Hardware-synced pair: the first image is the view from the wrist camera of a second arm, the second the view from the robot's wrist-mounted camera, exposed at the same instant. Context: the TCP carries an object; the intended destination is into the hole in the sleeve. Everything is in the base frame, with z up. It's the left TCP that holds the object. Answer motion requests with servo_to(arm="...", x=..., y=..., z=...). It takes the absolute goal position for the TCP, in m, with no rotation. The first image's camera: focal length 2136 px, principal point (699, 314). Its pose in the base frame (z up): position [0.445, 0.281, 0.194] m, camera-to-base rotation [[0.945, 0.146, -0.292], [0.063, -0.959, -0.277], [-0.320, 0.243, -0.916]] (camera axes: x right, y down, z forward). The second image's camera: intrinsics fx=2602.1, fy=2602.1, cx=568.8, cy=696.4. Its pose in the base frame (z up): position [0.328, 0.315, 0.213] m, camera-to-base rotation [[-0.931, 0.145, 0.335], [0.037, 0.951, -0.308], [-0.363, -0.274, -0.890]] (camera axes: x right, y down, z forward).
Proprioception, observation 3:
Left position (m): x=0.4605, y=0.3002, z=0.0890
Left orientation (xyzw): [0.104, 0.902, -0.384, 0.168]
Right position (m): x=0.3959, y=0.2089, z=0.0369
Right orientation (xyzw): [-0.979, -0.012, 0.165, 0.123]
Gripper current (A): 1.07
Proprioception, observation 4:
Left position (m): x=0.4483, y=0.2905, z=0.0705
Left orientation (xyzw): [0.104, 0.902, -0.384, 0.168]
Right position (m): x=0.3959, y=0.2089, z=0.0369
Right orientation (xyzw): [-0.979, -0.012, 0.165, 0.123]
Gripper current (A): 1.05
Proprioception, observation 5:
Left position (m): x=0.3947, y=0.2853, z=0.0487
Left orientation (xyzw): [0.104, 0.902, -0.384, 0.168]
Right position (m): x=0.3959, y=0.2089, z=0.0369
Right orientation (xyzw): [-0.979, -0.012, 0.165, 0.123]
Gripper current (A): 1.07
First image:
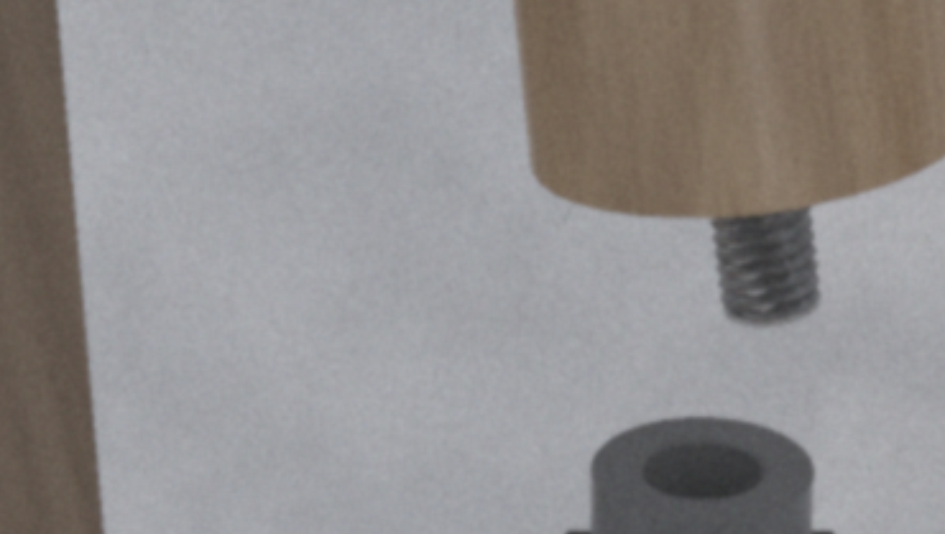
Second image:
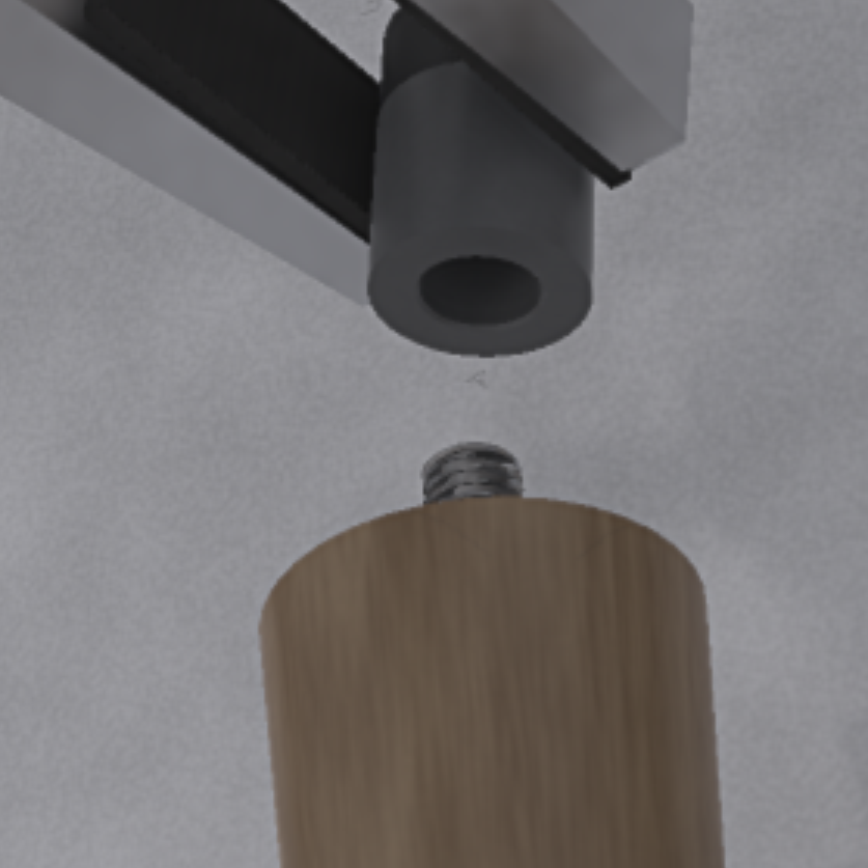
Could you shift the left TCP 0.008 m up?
servo_to(arm="left", x=0.3947, y=0.2853, z=0.0567)
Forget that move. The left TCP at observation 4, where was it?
x=0.4483, y=0.2905, z=0.0705
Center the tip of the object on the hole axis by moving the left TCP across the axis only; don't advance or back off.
servo_to(arm="left", x=0.3915, y=0.2843, z=0.0554)
